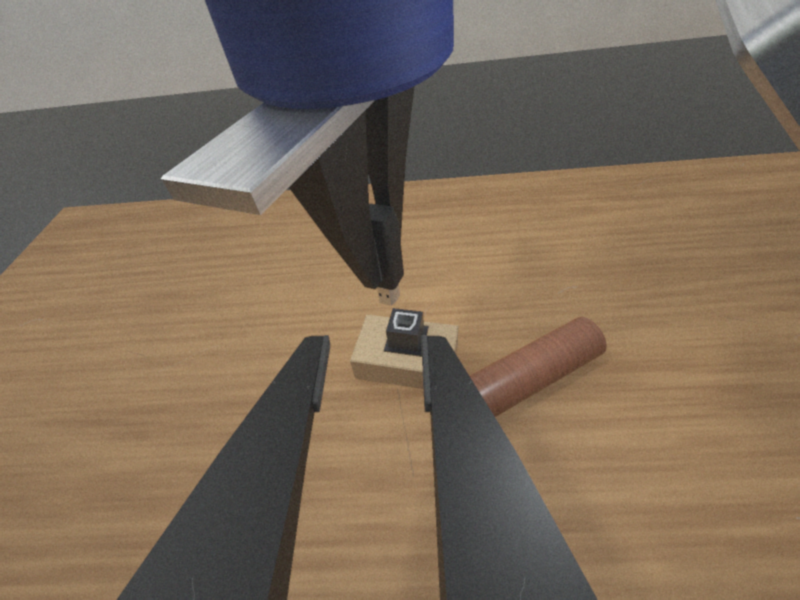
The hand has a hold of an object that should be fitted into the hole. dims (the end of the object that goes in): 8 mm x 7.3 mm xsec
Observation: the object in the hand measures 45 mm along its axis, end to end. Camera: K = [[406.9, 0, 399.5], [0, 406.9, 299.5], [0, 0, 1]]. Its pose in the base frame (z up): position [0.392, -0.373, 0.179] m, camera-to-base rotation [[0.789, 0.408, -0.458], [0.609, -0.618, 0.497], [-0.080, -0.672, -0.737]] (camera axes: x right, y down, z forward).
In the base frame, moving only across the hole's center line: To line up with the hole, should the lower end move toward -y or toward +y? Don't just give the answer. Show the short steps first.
Move to the right ≈ 5.9 mm, along [0.72, 0.69, 0.00]
Move away from the viewer ≈ -0.6 mm, along [-0.69, 0.72, 0.00]
y: 5.9 × 0.69 + -0.6 × 0.72 = 3.6 mm
Final answer: +y
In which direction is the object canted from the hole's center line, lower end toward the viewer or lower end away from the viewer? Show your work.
If it were straight, the object would be seen about 43° from end-on
It's seen about 45° from end-on
Its upper end leans 45 - 43 = 2° away from the viewer, so its lower end points toward the viewer
Final answer: toward
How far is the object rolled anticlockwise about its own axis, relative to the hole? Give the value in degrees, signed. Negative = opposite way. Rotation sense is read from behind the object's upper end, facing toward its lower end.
-9
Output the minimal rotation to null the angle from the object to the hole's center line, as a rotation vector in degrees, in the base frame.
[2, 2, 0]
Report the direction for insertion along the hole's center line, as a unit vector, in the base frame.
[0.00, 0.00, -1.00]
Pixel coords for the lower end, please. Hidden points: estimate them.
(388,299)
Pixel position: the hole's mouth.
(404,321)
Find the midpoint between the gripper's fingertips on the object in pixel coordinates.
(383,268)
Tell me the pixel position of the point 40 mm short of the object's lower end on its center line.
(377,223)
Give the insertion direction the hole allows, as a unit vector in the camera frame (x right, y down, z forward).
[0.08, 0.67, 0.74]
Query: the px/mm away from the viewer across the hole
1.6
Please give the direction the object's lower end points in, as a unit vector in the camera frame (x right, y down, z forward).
[0.09, 0.70, 0.71]
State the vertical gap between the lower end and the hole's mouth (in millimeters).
15.9 mm
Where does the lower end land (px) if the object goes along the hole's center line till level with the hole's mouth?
(392,321)
